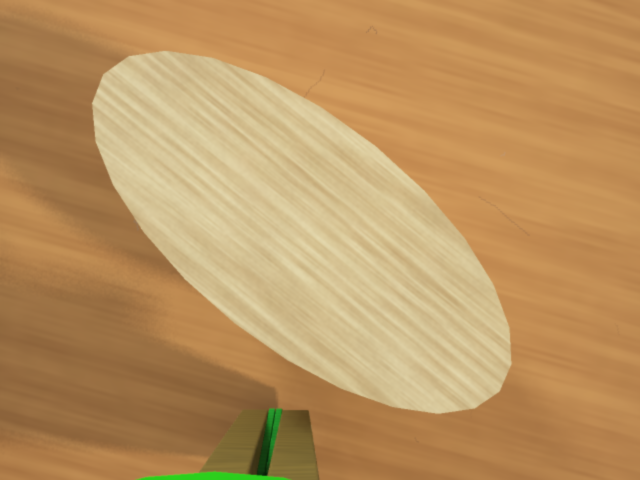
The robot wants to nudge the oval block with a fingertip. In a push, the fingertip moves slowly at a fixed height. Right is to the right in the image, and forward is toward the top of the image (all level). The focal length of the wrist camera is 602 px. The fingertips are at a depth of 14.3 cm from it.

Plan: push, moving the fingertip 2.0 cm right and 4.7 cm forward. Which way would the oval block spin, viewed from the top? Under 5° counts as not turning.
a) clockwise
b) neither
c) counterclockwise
c
